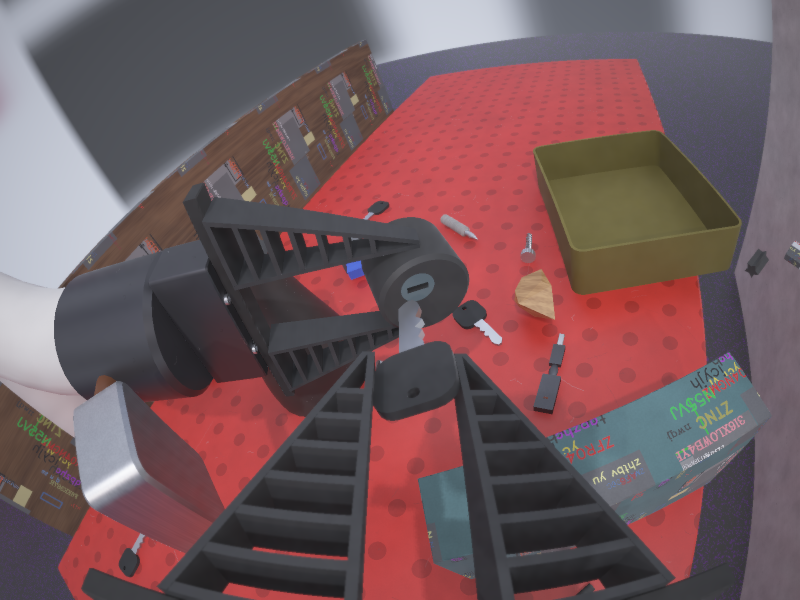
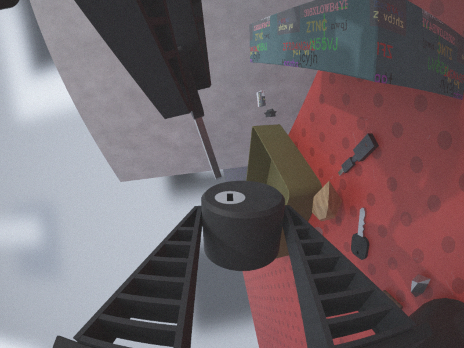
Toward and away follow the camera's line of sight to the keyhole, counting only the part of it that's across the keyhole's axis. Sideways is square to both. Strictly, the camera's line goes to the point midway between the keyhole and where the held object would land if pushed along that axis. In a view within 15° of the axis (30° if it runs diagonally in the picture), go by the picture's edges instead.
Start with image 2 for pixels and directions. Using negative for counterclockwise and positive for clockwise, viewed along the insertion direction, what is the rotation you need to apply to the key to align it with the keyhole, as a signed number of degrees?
+14.9°
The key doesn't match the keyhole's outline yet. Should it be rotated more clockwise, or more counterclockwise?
It should be rotated more clockwise.
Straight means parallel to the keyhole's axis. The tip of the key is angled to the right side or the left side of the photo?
It is angled to the right side.
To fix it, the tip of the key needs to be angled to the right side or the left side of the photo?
It needs to be angled to the left side.
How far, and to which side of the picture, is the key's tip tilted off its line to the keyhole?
14.6° to the right
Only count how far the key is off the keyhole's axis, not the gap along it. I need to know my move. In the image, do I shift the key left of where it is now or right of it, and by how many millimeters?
Right of it, 5.5 mm
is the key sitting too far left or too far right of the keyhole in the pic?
too far left
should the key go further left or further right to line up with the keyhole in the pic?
further right
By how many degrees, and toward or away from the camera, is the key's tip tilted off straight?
16.3 degrees, away from the camera.
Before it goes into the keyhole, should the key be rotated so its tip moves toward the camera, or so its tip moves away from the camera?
It should be rotated so its tip moves toward the camera.
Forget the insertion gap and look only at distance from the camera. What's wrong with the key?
Too close to the camera.
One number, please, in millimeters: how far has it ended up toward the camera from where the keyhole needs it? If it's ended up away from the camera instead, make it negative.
+7.3 mm
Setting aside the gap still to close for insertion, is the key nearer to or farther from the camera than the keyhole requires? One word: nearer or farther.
nearer
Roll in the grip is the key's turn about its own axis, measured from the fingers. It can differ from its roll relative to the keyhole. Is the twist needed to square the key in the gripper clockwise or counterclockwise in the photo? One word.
clockwise
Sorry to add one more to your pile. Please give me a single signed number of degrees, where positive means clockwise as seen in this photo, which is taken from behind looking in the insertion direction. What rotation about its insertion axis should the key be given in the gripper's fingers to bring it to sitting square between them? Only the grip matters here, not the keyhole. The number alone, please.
25.8
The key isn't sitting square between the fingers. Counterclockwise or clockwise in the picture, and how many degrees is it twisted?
Counterclockwise, 25.8°
